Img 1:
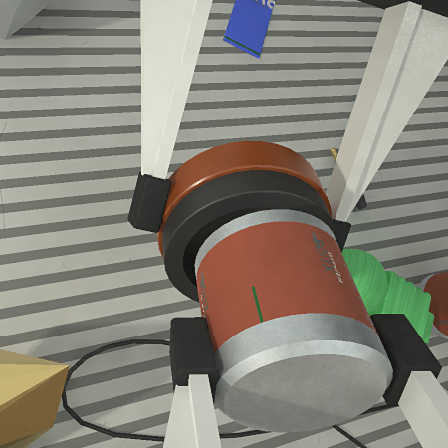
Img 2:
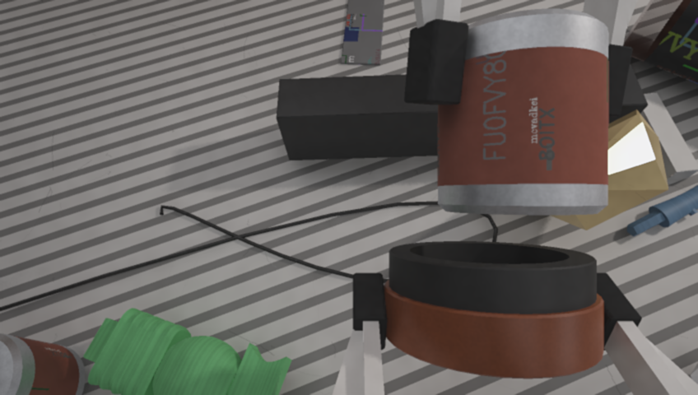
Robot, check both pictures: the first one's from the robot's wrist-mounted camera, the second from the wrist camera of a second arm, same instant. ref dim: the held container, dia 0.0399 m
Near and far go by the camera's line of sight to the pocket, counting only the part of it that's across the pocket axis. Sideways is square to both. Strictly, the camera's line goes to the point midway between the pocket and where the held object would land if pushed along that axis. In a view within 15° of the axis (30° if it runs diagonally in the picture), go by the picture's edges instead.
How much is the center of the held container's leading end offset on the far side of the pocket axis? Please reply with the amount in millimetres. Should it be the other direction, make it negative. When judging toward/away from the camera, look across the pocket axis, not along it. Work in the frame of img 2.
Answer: -10.2
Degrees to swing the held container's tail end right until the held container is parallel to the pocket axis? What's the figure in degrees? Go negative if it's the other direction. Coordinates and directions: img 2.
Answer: 0
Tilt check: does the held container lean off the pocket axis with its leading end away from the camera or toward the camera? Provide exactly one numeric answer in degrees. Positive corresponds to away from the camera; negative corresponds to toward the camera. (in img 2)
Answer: 0
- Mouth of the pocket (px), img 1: (248, 257)
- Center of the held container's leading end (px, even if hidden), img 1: (262, 256)
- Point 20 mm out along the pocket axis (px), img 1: (261, 306)
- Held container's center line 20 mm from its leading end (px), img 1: (278, 311)
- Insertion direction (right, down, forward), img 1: [-0.01, -0.70, 0.71]
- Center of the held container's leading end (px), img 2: (516, 211)
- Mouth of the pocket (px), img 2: (484, 251)
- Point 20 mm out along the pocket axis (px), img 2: (485, 182)
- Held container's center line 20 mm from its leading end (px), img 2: (516, 134)
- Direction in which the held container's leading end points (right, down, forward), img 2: [0.00, 1.00, 0.00]
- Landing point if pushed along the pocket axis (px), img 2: (516, 258)
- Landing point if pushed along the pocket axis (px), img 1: (254, 228)
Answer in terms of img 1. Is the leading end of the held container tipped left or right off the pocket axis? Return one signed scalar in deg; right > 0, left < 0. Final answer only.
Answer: 0
